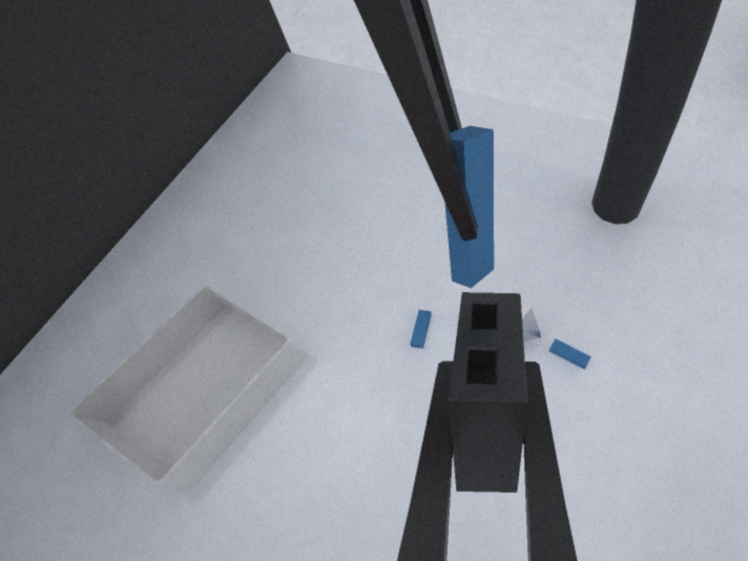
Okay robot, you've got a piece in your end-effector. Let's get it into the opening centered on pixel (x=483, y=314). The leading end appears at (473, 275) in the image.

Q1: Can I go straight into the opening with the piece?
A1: Not yet. Twist the piece 32 degrees counterclockwise, as seen from its rear end. Move the piece 3.3 mm right and 8.7 mm toward the camera. Then guide it straight in.
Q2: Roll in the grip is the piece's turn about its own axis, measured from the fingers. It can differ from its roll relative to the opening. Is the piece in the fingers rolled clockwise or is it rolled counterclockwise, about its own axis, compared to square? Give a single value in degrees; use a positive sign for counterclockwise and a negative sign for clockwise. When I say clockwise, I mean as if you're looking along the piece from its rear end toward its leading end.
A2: -32
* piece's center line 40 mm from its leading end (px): (467, 144)
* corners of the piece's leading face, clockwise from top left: (451, 281), (475, 263), (494, 269), (471, 288)
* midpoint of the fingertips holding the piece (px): (473, 220)
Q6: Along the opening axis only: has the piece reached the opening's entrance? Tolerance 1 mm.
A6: no
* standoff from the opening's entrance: 9.7 mm
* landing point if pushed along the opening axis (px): (473, 299)
